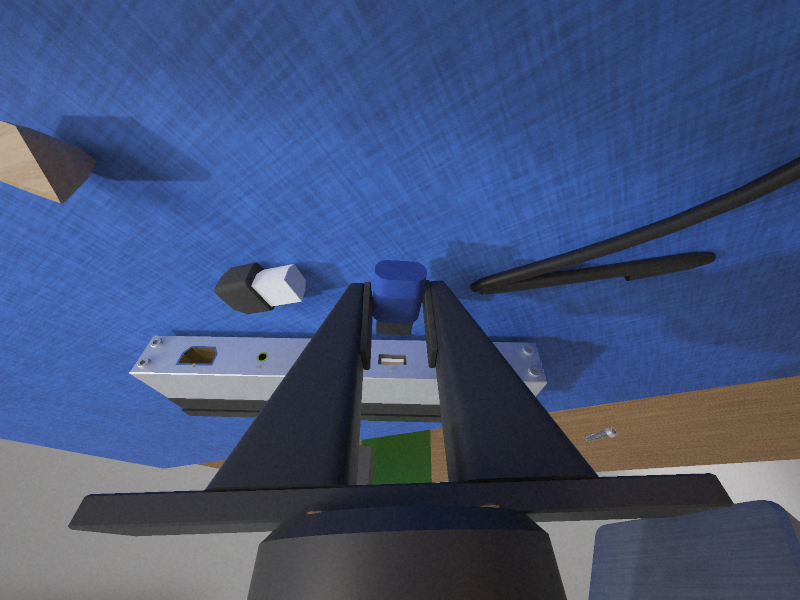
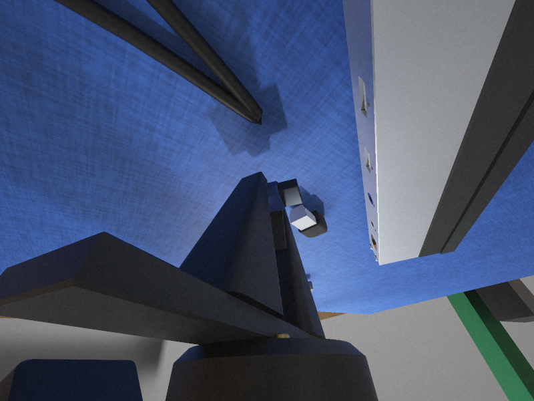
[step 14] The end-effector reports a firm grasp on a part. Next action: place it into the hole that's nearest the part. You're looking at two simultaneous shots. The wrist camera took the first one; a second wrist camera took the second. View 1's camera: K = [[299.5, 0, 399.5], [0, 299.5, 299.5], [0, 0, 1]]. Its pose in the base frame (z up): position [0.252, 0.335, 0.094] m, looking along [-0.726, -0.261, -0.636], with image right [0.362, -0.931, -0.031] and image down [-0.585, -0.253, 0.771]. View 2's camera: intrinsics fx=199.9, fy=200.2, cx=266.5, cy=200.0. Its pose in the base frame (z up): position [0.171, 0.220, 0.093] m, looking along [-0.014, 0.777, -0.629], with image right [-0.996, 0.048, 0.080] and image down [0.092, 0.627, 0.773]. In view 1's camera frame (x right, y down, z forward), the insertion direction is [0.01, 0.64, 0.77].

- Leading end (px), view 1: [393, 329]
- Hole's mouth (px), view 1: [392, 359]
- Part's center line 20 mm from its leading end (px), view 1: [397, 296]
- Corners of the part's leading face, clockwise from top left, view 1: [376, 322], [410, 324], [410, 335], [375, 334]
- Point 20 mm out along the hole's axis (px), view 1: [390, 339]
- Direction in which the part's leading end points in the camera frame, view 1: [-0.10, 0.68, 0.73]
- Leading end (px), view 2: [299, 191]
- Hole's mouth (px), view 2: [367, 160]
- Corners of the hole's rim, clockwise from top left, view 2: [364, 146], [369, 154], [370, 174], [366, 166]
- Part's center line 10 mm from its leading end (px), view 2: [281, 195]
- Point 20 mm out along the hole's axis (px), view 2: [328, 174]
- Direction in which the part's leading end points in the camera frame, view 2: [0.95, -0.21, -0.24]
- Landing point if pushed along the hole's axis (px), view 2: [372, 165]
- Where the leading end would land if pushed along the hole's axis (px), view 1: [395, 369]

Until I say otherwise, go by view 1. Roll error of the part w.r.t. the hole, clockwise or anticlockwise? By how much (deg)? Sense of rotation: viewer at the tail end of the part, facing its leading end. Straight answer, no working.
3° anticlockwise

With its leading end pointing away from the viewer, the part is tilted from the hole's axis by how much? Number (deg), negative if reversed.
-3

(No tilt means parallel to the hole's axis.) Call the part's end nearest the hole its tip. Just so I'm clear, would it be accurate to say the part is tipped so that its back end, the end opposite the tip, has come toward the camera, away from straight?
No

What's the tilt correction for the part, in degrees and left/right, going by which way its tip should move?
7° right

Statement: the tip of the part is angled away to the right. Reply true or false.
false

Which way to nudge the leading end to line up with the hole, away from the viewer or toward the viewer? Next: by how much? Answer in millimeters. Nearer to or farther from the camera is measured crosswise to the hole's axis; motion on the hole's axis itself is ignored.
6 mm away

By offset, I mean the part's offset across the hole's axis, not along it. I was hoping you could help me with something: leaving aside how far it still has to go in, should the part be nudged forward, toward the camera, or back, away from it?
back

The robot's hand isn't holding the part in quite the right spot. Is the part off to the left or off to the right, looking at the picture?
It's off to the right.

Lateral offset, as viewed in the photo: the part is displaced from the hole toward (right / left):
Right

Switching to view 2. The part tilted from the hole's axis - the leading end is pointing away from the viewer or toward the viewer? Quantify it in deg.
2° away
